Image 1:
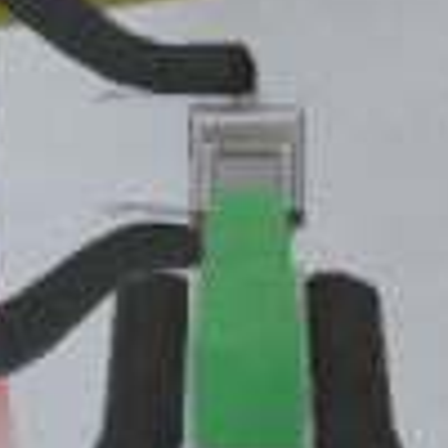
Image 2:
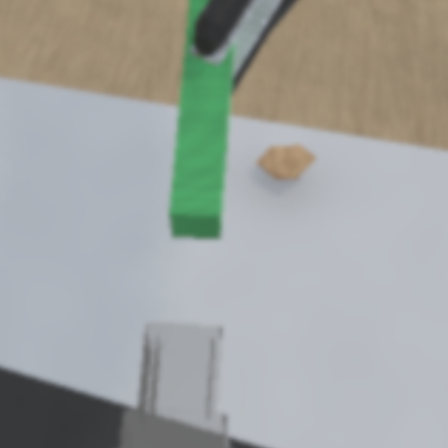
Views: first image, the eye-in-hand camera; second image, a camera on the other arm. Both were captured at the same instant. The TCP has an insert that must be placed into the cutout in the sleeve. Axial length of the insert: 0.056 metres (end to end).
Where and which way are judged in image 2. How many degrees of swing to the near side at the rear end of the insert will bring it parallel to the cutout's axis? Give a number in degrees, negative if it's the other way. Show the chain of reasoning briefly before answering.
Tip at [195, 227]
20 mm back along its center line: [204, 111]
If it were straight, that would be at [204, 111]
The difference has a component of 0.0 px to the far side
At about 3.71 px/mm, that's 0.0 / 3.71 = 0.0 mm
Its rear end leans asin(0.0 / 20) = 0° that way
So: 0
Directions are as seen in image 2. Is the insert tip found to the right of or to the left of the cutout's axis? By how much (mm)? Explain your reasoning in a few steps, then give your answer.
Tip at [195, 227], cutout at [186, 337]
Gap along the axis ≈ 17.4 mm
Pushed straight in, it lands at [186, 337]
Its miss has a component of 0.0 px left
Scale that way ≈ 7.18 px/mm
Offset = 0.0 / 7.18 = 0.0 mm
So: 0.0 mm
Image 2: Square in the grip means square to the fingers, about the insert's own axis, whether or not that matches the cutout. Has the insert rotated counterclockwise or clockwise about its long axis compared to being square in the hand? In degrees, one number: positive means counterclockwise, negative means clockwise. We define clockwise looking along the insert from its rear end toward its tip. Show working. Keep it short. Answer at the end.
Across its tip, its midline runs from [170, 226] to [220, 228]
Square in the fingers, that would run from [170, 226] to [220, 228]
So it's rolled about 0°
So: 0
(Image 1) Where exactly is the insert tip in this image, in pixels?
[246, 226]
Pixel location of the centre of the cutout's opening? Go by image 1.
[246, 193]
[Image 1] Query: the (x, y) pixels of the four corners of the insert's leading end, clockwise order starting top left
[209, 190], [283, 190], [284, 263], [210, 263]
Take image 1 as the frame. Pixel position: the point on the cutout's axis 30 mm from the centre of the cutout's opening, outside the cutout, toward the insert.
[247, 255]
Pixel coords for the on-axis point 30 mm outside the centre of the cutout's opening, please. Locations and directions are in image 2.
[201, 152]
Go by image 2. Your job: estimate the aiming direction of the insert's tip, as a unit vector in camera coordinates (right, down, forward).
[-0.08, 0.92, -0.40]
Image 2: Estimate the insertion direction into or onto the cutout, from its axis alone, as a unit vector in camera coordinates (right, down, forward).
[-0.08, 0.92, -0.40]
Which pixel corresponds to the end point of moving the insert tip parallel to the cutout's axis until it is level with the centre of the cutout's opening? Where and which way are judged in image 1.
[246, 193]
